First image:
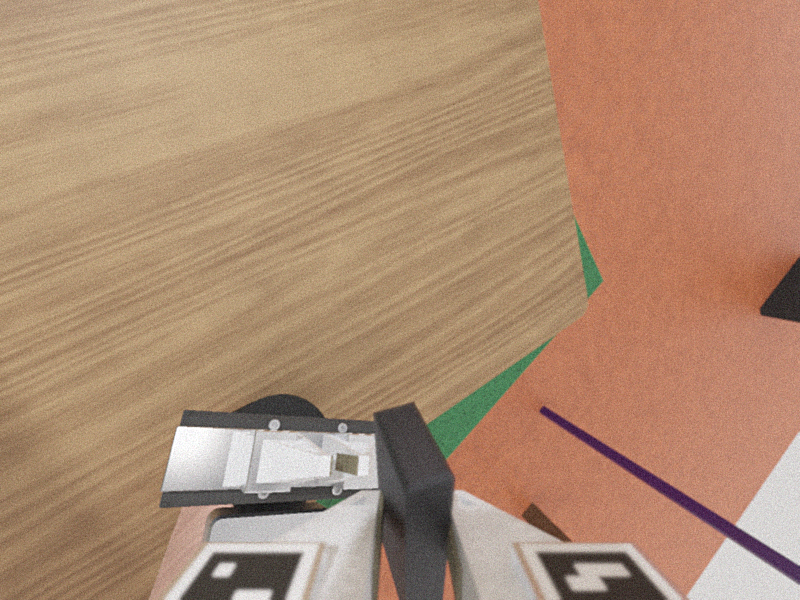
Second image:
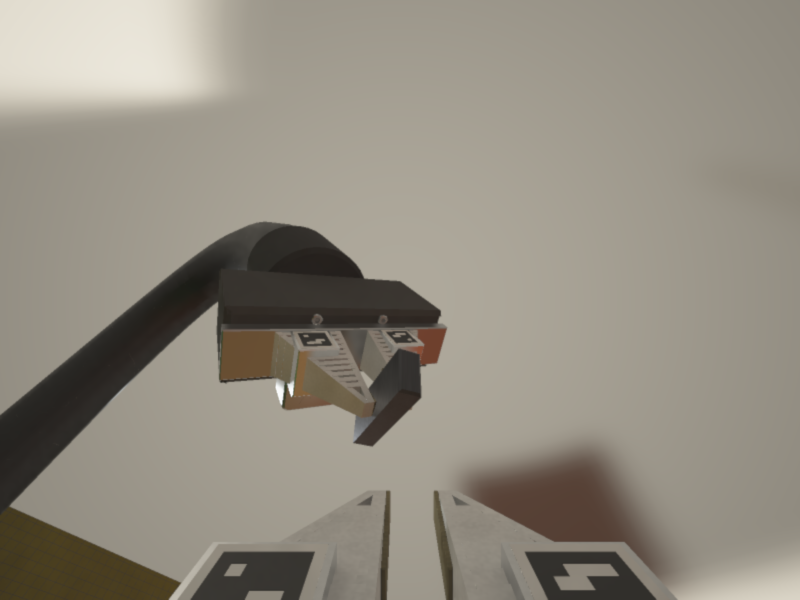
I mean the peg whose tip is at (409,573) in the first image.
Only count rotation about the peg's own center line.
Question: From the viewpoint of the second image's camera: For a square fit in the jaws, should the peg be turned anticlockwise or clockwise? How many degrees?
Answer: 20° anticlockwise
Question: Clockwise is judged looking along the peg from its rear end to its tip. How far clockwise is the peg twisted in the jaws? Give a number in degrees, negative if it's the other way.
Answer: -20
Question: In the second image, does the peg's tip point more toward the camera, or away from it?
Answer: toward
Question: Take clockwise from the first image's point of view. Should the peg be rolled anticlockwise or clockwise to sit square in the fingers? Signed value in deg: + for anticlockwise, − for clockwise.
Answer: -20
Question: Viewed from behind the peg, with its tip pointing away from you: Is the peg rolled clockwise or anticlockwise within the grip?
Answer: anticlockwise
